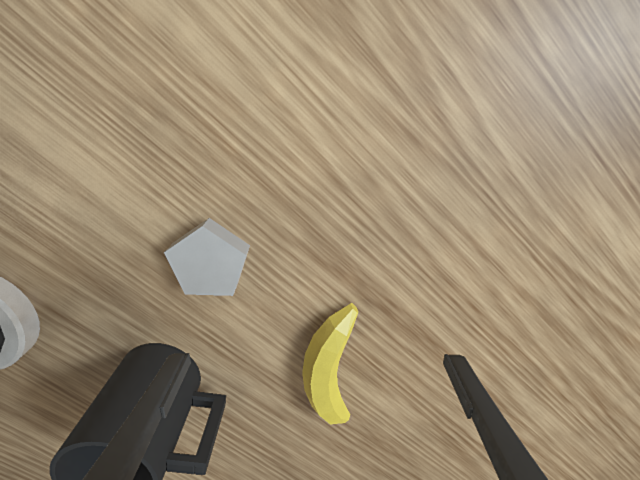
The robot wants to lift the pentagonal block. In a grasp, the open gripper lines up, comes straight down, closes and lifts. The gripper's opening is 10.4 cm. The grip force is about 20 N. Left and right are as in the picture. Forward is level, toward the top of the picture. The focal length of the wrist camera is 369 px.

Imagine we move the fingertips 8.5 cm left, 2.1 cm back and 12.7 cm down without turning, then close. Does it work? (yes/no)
yes

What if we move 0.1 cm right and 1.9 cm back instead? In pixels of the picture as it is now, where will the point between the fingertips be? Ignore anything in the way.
(318, 393)

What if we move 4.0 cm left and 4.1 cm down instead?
(239, 303)
